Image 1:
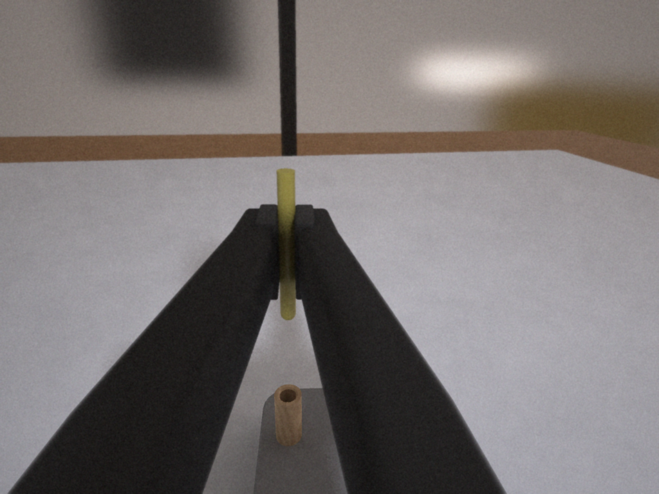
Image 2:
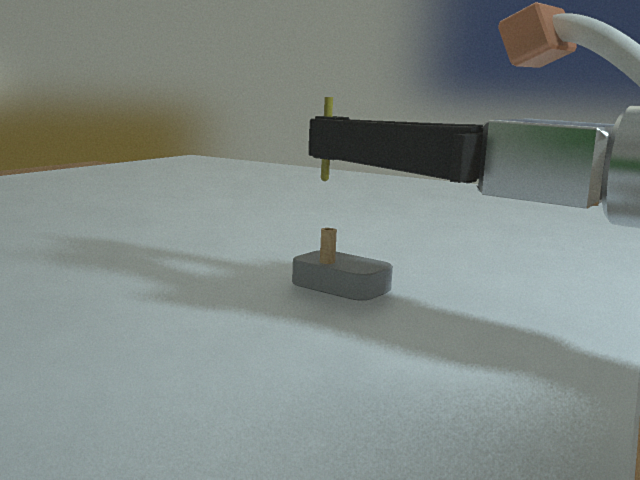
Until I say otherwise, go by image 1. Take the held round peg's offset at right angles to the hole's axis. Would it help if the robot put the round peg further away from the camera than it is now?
No

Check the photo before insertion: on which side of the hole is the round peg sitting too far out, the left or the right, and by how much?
The right, 1 mm

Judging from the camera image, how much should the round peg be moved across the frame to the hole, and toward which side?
1 mm toward the left
